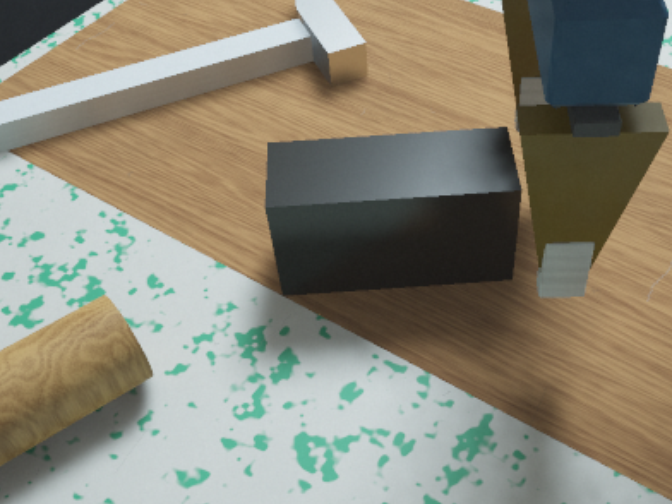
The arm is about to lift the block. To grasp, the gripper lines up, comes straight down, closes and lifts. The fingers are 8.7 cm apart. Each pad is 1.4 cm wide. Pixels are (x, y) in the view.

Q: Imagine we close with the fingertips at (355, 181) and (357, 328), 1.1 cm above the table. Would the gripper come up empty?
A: No.
